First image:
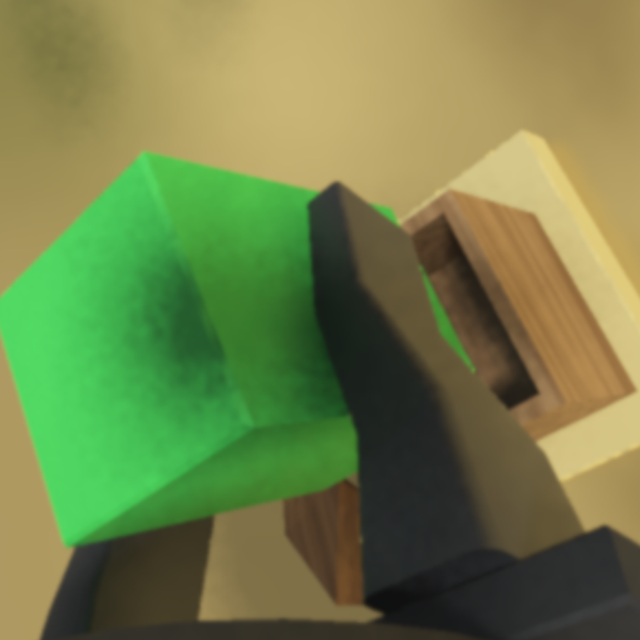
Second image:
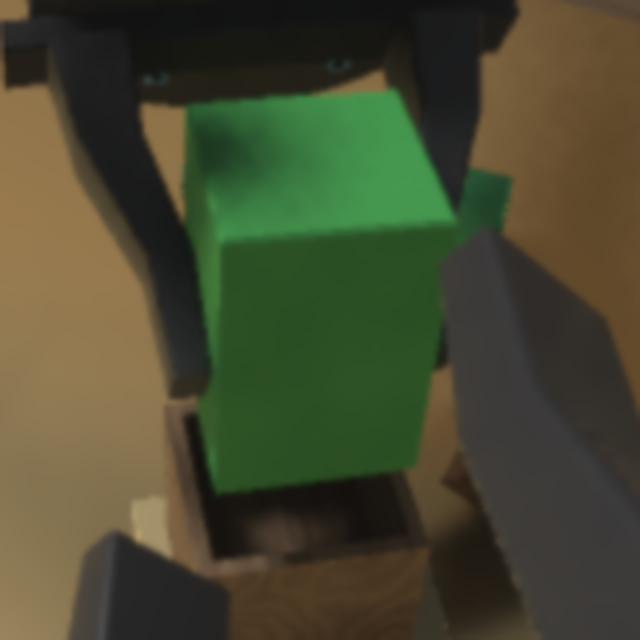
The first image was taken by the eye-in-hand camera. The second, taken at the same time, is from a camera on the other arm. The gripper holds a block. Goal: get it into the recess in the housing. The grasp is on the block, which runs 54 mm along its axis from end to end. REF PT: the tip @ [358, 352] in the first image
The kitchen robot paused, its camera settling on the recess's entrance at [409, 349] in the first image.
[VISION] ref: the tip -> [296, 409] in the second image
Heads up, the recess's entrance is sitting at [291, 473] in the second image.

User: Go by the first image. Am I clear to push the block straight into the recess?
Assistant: Yes. It's lined up and straight, so push it straight in.

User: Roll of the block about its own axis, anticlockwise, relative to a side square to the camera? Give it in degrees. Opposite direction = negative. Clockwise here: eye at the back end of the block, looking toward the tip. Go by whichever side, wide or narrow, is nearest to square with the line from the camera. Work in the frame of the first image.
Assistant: 28
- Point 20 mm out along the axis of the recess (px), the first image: [346, 350]
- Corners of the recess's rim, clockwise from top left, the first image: [302, 313], [443, 212], [540, 393], [376, 480]
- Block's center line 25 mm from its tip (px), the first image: [260, 353]
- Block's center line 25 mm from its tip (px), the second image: [304, 303]
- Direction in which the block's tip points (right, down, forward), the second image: [-0.07, 0.65, 0.76]
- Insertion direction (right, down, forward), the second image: [-0.07, 0.65, 0.76]
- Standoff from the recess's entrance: 16.6 mm
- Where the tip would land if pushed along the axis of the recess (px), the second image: [291, 471]
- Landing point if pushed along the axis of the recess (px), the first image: [410, 351]
